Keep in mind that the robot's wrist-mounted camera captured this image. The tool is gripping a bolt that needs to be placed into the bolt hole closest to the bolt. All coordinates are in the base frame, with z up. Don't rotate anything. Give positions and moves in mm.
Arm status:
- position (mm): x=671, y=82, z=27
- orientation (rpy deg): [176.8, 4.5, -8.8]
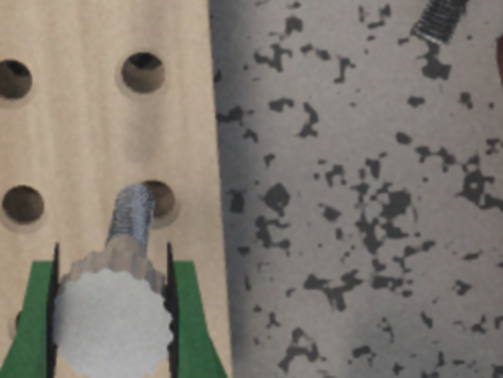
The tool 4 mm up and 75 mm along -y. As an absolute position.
x=671, y=7, z=31
